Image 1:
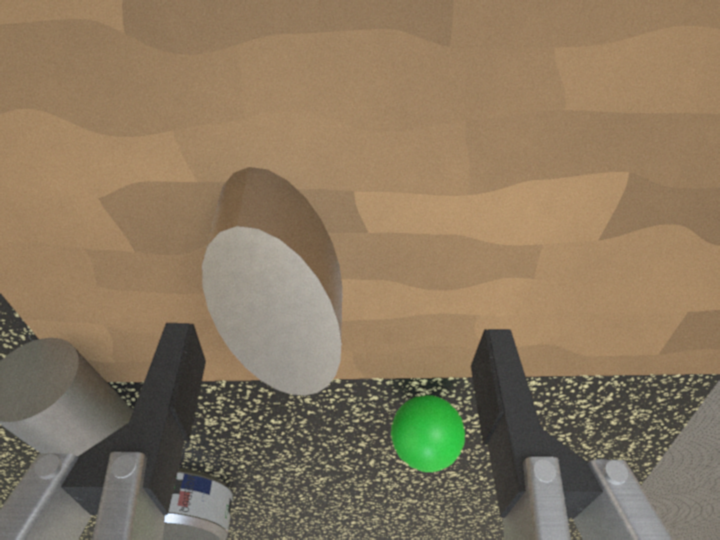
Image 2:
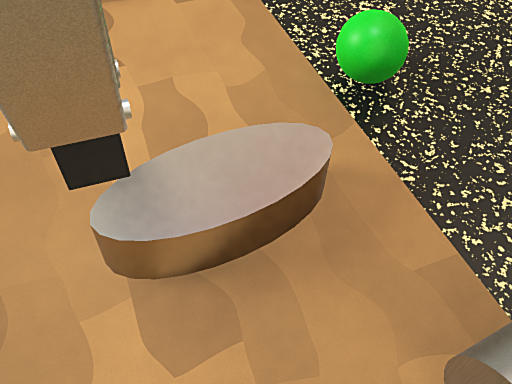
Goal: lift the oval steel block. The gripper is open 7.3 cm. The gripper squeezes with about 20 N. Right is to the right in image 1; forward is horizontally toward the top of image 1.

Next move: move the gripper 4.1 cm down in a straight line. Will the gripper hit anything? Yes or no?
Yes
